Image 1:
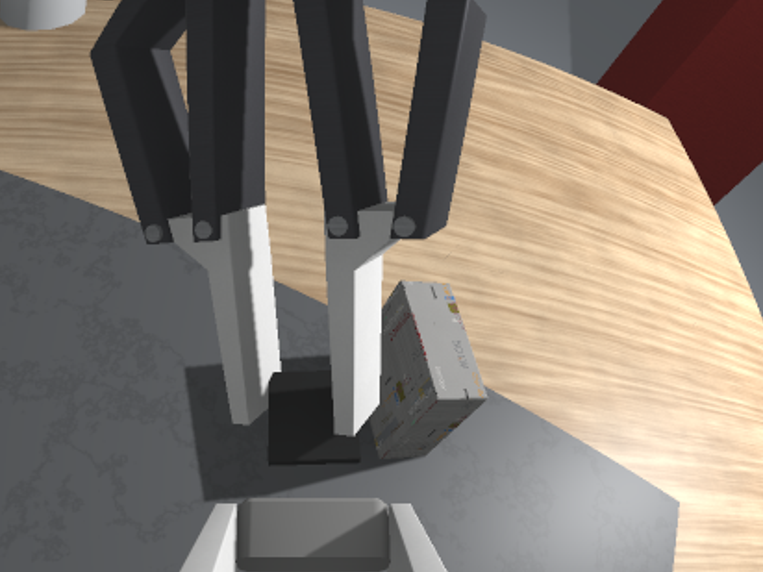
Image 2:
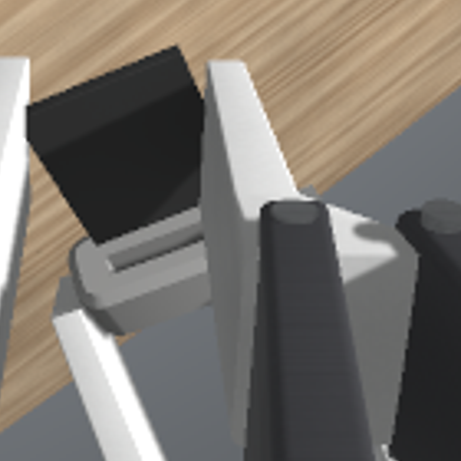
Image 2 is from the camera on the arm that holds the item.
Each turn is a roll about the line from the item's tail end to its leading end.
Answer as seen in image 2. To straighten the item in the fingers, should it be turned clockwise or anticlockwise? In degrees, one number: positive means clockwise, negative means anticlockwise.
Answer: +13

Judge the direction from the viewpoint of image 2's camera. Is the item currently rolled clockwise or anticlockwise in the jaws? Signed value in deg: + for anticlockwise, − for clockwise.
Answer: +13
